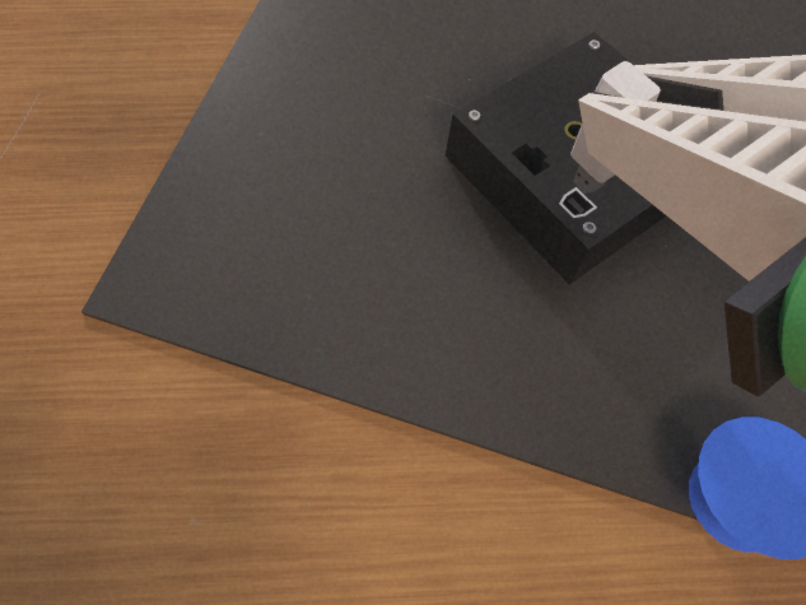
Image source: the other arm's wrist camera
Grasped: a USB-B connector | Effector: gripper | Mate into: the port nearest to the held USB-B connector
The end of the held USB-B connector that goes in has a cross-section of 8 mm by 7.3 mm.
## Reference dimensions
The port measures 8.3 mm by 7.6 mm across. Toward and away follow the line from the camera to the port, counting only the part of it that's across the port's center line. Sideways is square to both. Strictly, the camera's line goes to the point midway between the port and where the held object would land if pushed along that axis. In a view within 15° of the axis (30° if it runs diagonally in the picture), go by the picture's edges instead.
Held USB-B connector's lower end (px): (586,182)
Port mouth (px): (576,204)
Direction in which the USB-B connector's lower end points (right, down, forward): [0.04, 0.50, 0.87]
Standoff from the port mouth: 13 mm
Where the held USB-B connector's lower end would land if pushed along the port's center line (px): (576,203)
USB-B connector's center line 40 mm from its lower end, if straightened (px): (625,100)
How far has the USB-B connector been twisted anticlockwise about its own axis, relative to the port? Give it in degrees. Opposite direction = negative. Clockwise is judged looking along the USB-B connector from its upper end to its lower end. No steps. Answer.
0
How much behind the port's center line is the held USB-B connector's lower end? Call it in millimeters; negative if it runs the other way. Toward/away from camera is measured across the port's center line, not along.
0
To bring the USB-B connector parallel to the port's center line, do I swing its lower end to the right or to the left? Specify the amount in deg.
Left, 1 degree
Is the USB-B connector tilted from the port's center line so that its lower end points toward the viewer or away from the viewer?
Away
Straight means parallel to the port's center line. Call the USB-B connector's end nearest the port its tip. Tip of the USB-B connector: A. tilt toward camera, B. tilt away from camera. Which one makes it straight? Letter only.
A
